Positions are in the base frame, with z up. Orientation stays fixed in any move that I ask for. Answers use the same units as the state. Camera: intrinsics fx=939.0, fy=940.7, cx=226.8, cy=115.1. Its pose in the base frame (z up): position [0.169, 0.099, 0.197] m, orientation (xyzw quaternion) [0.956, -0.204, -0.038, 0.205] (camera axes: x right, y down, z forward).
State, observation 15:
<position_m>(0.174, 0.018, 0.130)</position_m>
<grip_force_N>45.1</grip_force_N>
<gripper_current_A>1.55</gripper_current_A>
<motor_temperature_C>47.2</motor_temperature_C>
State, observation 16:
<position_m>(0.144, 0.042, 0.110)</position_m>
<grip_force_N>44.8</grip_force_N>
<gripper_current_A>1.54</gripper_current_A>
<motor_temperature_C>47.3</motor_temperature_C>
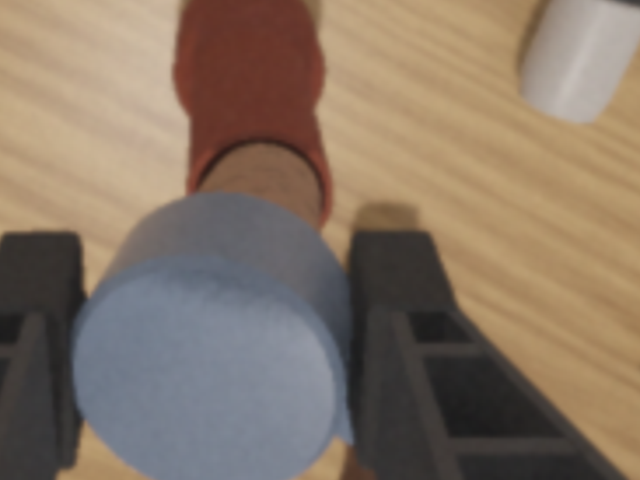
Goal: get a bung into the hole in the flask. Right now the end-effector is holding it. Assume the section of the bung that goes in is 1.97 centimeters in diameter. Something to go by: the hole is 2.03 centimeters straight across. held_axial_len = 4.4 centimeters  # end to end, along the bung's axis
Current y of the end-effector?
0.042 m
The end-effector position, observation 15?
(0.174, 0.018, 0.130)
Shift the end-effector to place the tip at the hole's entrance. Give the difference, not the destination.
(-0.002, -0.006, -0.011)
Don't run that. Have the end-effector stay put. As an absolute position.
(0.144, 0.042, 0.110)
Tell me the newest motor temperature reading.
47.3 C
